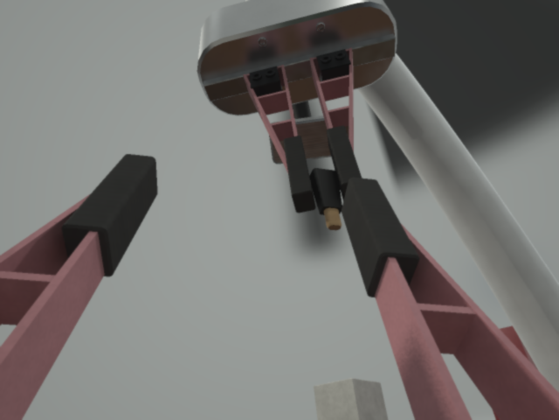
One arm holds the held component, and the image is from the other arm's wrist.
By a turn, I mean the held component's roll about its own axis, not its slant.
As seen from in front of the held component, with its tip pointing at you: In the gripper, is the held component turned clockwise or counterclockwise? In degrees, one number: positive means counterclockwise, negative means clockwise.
-27
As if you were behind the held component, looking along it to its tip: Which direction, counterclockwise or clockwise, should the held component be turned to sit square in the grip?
Clockwise
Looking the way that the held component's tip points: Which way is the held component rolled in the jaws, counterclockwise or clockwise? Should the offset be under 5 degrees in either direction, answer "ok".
Counterclockwise
